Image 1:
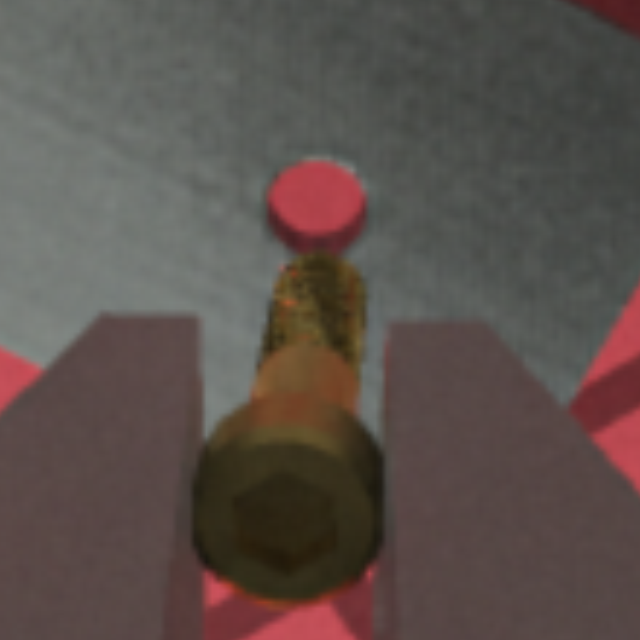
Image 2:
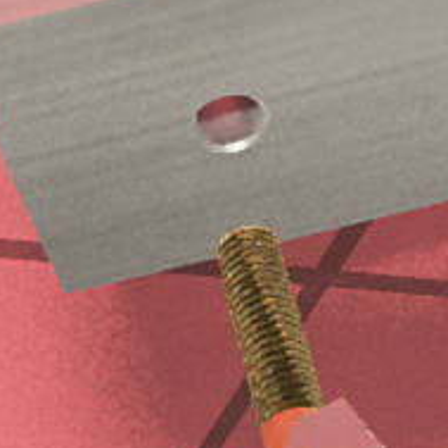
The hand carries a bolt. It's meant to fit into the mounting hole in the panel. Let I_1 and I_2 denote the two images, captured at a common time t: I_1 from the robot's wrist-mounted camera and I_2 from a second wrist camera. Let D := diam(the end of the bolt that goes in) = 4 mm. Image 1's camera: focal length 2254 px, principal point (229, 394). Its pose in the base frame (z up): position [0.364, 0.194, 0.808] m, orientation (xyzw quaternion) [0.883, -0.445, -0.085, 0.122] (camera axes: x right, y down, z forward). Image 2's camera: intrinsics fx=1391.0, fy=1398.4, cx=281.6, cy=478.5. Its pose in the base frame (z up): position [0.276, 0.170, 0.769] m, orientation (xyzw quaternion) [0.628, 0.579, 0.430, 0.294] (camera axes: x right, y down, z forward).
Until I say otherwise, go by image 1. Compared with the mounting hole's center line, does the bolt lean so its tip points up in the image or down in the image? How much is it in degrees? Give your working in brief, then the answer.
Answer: Tip at (320, 295)
20 mm back along its center line: (296, 454)
If it were straight, that would be at (318, 443)
The difference has a component of 12.2 px down in the image
At about 28.18 px/mm, that's 12.2 / 28.18 = 0.4 mm
Its rear end leans asin(0.4 / 20) = 1° that way, so its tip points up in the image
=> 1° up
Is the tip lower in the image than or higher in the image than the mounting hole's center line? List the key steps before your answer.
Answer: Tip at (320, 295), mounting hole at (316, 211)
Gap along the axis ≈ 10.6 mm
Pushed straight in, it lands at (321, 238)
Its miss has a component of 27.0 px down in the image
Scale that way ≈ 20.97 px/mm
Offset = 27.0 / 20.97 = 1.3 mm
=> lower
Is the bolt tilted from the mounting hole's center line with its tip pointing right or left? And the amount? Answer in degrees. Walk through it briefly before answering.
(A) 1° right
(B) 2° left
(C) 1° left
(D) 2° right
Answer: Tip at (320, 295)
20 mm back along its center line: (296, 454)
If it were straight, that would be at (318, 443)
The difference has a component of 22.2 px left
At about 29.96 px/mm, that's 22.2 / 29.96 = 0.7 mm
Its rear end leans asin(0.7 / 20) = 2° that way, so its tip points right
=> D
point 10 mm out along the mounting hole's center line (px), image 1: (315, 262)
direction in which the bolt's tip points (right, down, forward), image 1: [0.08, -0.31, 0.95]
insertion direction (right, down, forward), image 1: [0.04, -0.29, 0.96]
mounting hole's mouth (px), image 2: (230, 124)
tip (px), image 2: (246, 246)
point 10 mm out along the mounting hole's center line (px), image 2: (259, 245)
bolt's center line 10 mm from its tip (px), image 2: (281, 378)
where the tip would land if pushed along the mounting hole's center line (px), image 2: (216, 116)
